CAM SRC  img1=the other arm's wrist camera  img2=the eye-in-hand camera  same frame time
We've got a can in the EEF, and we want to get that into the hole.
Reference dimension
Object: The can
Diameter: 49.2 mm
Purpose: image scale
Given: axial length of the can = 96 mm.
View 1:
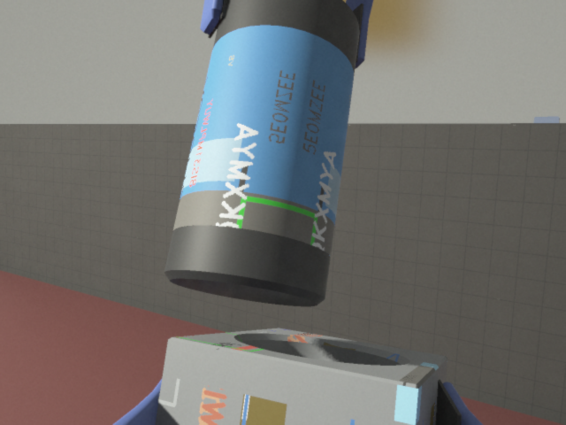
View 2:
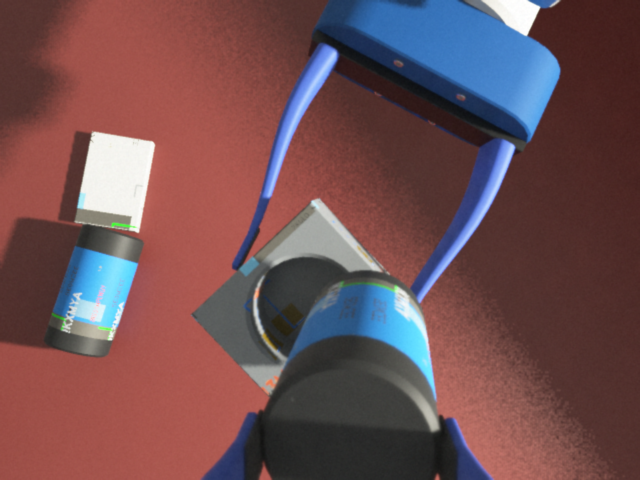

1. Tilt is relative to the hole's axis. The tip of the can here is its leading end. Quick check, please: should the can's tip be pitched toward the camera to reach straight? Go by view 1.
No
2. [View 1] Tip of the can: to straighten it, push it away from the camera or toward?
Away
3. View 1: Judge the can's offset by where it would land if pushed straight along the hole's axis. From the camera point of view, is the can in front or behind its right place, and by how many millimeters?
In front, 11 mm
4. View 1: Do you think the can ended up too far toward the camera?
Yes
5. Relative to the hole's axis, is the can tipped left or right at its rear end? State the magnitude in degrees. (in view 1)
right, 2°
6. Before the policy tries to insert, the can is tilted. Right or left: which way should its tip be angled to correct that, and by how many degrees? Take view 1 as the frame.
Right, 2 degrees
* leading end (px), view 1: (243, 293)
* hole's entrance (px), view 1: (320, 347)
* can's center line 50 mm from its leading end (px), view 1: (269, 143)
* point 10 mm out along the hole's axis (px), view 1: (324, 315)
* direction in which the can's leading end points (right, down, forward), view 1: [-0.15, 0.95, -0.26]
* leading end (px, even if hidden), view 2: (367, 323)
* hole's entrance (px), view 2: (305, 313)
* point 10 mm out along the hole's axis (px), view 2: (303, 318)
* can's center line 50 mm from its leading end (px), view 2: (359, 373)
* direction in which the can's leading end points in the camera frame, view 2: [0.13, -0.20, 0.97]
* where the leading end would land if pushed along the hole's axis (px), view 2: (366, 316)
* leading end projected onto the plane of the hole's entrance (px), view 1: (237, 340)
